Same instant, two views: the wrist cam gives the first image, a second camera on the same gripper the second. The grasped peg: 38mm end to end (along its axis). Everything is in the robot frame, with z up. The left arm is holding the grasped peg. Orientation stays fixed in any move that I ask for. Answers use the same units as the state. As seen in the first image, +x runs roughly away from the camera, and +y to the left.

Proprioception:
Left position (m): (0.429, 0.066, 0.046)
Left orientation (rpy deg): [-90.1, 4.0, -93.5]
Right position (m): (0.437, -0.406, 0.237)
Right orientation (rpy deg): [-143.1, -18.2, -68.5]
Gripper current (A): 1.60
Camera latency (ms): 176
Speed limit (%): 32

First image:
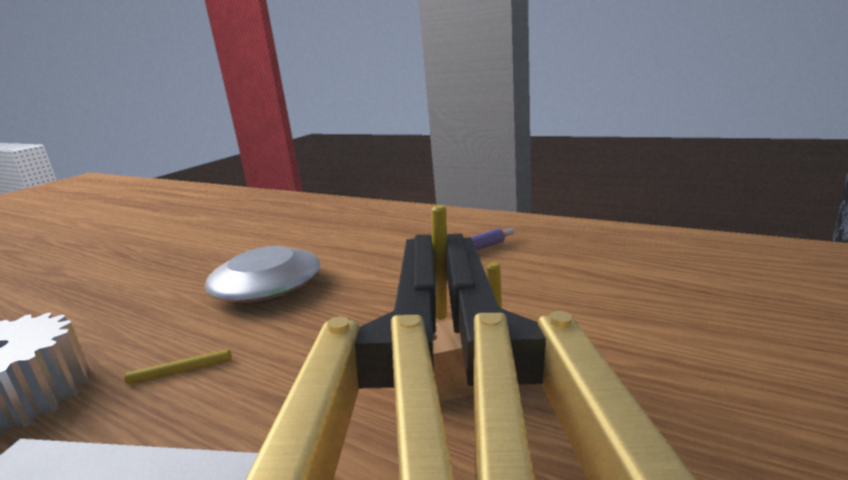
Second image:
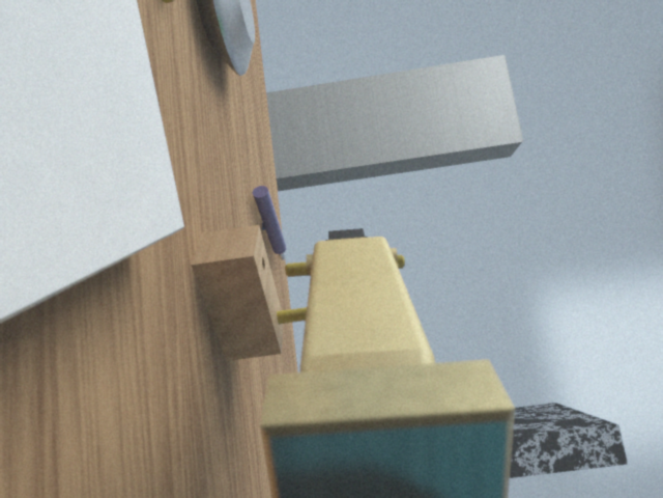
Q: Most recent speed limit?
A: 32%
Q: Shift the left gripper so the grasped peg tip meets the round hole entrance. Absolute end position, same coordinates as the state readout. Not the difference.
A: (0.428, 0.070, 0.040)
